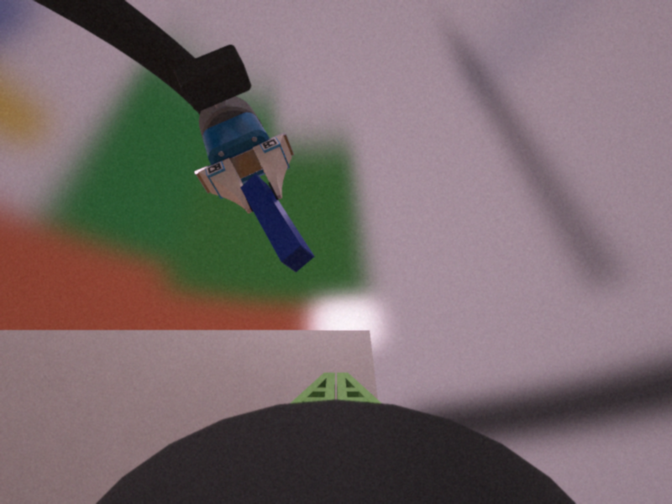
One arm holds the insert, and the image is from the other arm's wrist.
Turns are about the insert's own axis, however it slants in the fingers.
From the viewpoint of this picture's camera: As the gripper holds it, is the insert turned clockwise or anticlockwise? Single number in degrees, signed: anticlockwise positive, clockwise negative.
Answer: 18
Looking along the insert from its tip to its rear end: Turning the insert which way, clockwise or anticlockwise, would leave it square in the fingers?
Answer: clockwise
